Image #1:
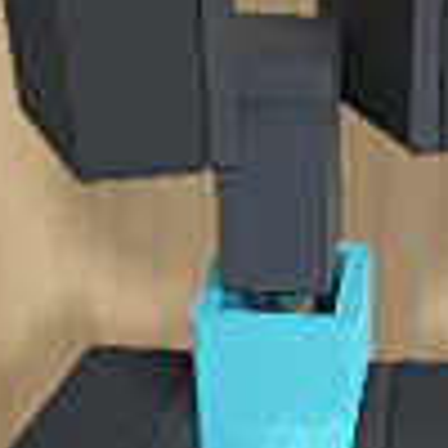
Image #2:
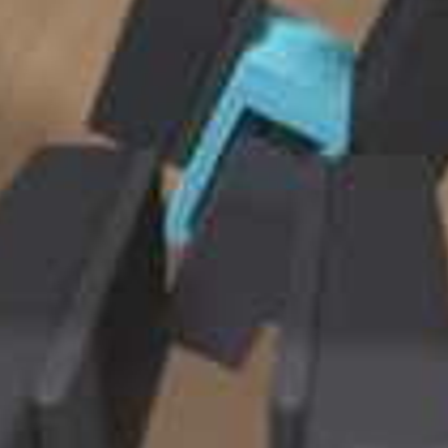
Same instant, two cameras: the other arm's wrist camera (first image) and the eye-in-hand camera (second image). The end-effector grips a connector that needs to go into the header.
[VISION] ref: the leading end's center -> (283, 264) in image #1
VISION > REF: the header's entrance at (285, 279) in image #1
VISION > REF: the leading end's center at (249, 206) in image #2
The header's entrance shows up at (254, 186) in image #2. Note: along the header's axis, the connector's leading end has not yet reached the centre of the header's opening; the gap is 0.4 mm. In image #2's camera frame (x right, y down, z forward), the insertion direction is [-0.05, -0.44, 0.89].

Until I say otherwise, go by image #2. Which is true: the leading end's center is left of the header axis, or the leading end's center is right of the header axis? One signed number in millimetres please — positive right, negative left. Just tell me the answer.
0.0
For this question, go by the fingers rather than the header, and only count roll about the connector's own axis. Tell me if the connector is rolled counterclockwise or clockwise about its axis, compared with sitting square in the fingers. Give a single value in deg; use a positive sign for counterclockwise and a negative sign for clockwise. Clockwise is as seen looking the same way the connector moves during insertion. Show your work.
Across its leading end, its midline runs from (211, 188) to (287, 223)
Square in the fingers, that would run from (207, 204) to (290, 207)
So it's rolled about 25° clockwise
Answer: -25
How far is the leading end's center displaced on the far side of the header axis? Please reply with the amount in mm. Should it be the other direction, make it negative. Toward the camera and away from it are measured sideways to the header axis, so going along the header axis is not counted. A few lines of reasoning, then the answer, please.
Image #2: leading end at (249, 206), header at (254, 186)
Image #1: leading end at (283, 264), header at (285, 279)
Let g be the gap along the axis, d the offset away from image #2's camera, and s the offset to the right in image #2
s ≈ 0.0 mm
In image #2 it looks 1.6 mm out along the axis: 0.38 g + 0.92 d = 1.6
In image #1 it looks 0.9 mm out along the axis: 0.93 g + 0.35 d - 0.04 s = 0.9
Solving: g = 0.4 mm, d = 1.6 mm
Answer: 1.6
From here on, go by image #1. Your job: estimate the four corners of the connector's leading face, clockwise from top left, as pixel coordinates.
(243, 232), (341, 238), (328, 298), (220, 293)
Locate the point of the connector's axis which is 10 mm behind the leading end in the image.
(280, 107)
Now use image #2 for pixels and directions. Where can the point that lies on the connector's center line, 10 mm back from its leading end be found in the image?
(236, 259)
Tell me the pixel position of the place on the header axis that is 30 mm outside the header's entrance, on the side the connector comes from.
(211, 370)
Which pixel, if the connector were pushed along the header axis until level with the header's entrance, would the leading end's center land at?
(249, 204)
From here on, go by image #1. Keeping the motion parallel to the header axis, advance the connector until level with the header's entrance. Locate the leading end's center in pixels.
(283, 270)
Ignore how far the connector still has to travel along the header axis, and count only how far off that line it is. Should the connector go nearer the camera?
Yes
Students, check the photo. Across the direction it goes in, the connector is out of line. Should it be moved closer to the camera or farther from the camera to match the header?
Closer
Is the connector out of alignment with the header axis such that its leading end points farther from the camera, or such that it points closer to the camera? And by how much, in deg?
0 degrees
